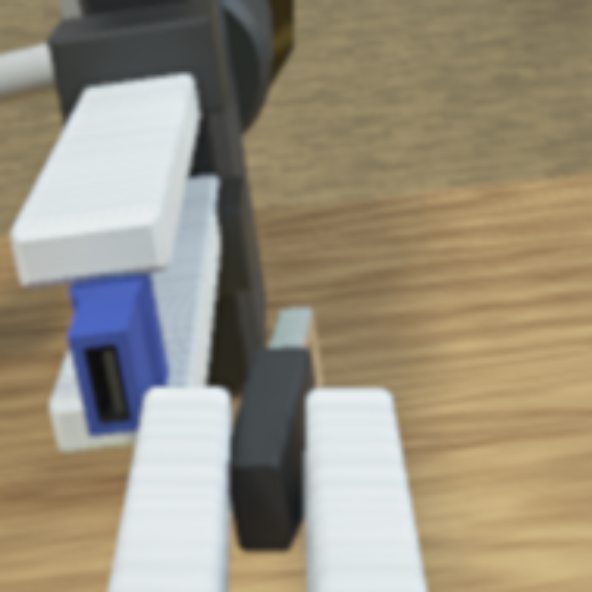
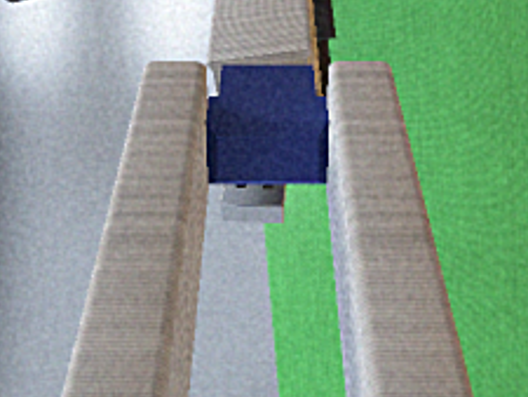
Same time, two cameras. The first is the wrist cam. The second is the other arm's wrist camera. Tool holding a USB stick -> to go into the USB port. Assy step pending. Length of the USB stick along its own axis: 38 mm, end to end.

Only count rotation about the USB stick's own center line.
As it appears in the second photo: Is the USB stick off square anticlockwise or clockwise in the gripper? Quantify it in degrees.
8° clockwise
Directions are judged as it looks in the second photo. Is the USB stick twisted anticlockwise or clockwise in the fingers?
Clockwise
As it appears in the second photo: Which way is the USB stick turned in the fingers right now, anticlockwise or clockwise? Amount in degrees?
8° clockwise
